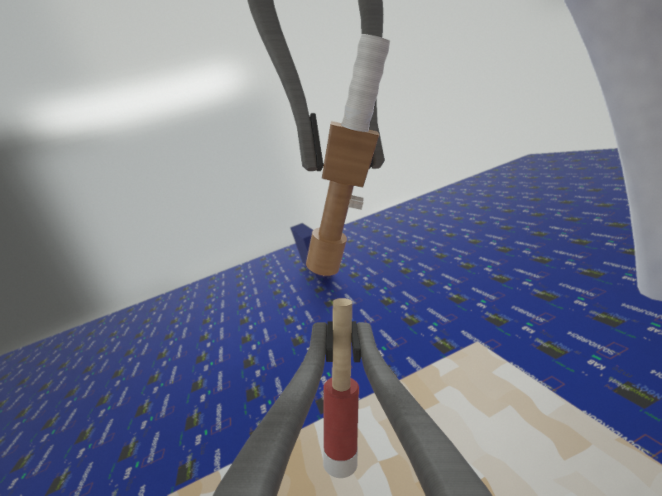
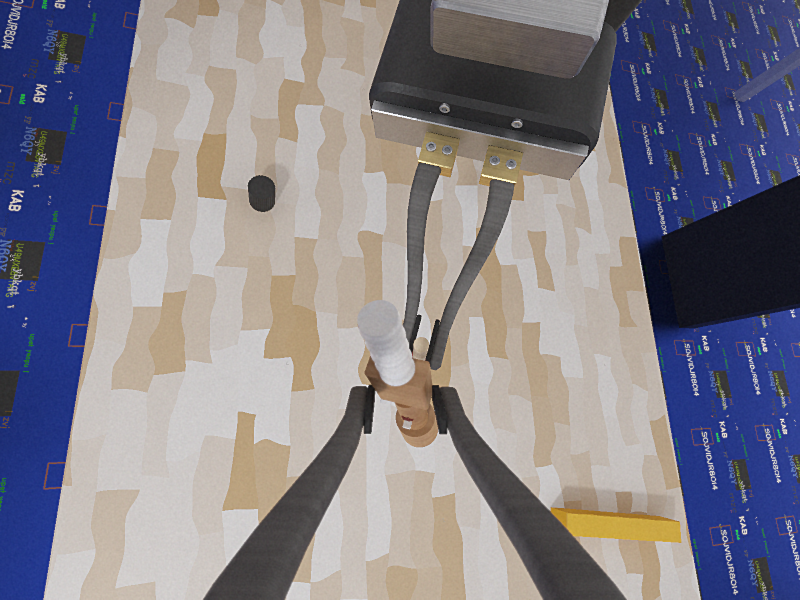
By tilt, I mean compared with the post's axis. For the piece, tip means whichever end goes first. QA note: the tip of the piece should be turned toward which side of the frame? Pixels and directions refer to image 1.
Right
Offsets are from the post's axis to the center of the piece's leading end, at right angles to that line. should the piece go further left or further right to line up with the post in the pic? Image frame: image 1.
further right
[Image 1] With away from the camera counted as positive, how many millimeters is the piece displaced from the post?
33 mm
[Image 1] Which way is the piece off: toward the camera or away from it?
Away from the camera, 33 mm.
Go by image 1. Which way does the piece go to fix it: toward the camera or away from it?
Toward the camera, 33 mm.
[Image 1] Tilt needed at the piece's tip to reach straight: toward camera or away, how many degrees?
Toward, 14°
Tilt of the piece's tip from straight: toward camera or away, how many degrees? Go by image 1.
Away, 14°
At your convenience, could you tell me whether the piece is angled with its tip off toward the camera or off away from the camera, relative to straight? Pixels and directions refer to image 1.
Away
